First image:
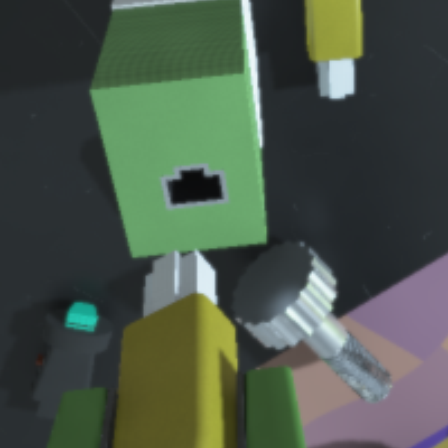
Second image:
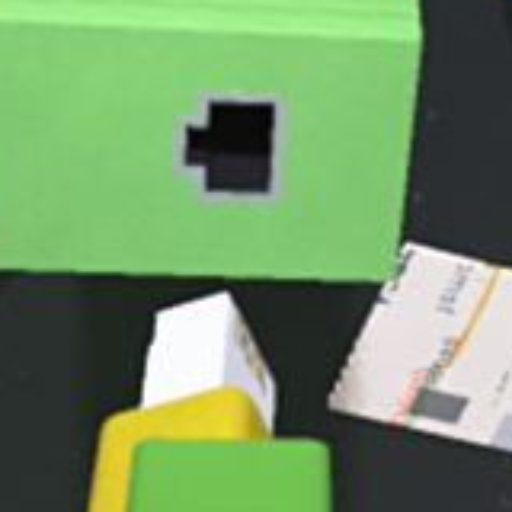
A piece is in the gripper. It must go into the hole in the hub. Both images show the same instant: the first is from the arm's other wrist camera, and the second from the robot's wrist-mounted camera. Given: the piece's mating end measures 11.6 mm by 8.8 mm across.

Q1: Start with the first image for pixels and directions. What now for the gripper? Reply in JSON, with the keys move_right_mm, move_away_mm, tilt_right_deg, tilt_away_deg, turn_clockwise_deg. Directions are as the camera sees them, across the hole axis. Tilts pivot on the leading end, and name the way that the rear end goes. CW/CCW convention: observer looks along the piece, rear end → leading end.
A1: {"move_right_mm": 2.1, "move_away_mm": 0.5, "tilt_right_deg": -2, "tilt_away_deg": 1, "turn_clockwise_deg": 24}
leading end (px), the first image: (180, 272)
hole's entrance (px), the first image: (195, 189)
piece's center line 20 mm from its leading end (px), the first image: (179, 350)
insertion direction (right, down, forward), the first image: [-0.07, -0.52, 0.85]
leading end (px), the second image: (217, 347)
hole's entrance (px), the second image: (239, 148)
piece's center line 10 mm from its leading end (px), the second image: (211, 425)
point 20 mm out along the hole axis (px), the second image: (232, 275)
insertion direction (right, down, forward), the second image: [-0.07, -0.52, 0.85]
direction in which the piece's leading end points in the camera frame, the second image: [-0.06, -0.48, 0.87]
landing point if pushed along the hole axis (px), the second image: (230, 162)
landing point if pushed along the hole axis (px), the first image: (186, 187)
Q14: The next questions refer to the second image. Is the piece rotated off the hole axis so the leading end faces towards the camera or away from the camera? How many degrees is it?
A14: 2° away
